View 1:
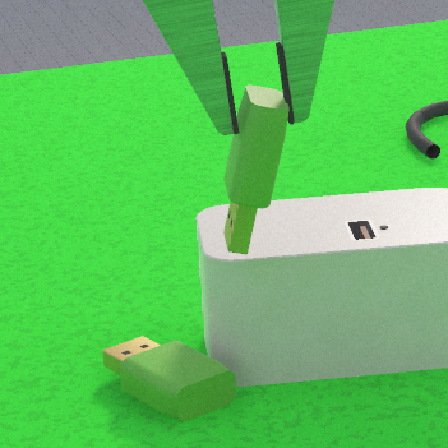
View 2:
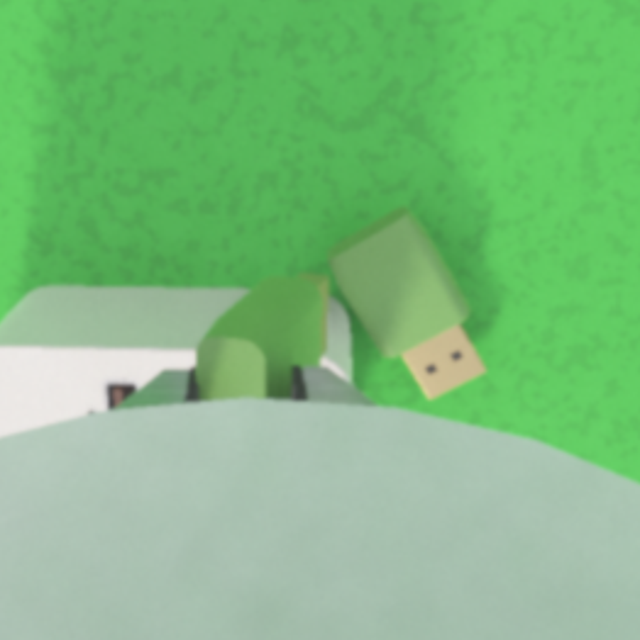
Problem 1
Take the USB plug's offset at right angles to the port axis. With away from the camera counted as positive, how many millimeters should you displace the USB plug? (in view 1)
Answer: 26 mm
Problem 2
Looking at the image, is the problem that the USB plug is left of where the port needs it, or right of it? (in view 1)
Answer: It's left of it.
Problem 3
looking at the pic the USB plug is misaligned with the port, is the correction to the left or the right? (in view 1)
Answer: to the right
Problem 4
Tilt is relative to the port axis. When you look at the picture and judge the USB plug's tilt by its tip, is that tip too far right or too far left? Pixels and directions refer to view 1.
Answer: The tip is too far left.
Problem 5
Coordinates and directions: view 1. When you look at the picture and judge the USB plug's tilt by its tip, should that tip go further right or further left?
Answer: The tip should go further right.
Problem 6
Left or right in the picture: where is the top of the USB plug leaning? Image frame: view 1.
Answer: Right
